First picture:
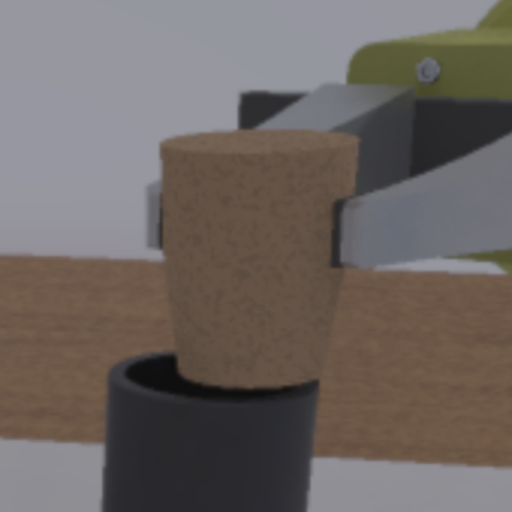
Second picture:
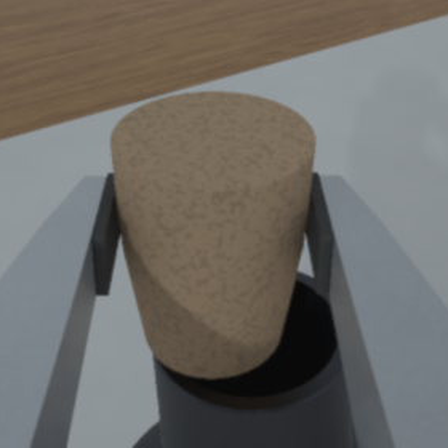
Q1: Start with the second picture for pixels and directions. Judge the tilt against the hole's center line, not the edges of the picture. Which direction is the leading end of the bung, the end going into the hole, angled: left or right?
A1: left

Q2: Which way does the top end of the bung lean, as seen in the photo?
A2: Right

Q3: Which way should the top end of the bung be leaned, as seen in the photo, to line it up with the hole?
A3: Left

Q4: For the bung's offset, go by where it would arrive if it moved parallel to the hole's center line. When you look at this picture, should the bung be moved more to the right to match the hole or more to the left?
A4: right

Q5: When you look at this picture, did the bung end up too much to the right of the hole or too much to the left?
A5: left
